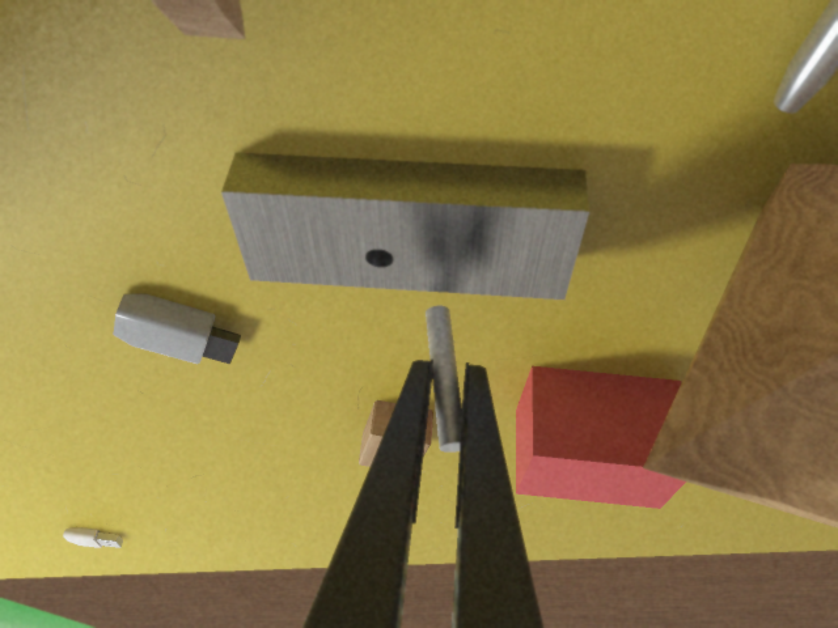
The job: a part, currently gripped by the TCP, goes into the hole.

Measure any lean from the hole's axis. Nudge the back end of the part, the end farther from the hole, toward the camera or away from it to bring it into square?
Toward the camera
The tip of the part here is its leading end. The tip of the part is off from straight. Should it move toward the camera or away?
away
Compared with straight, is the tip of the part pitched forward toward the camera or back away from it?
The tip is pitched forward toward the camera.
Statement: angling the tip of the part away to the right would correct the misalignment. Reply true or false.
true
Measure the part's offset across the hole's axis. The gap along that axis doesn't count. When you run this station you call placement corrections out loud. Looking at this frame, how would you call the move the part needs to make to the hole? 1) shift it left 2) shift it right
1
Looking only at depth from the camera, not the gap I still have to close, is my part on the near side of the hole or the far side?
It's on the far side.
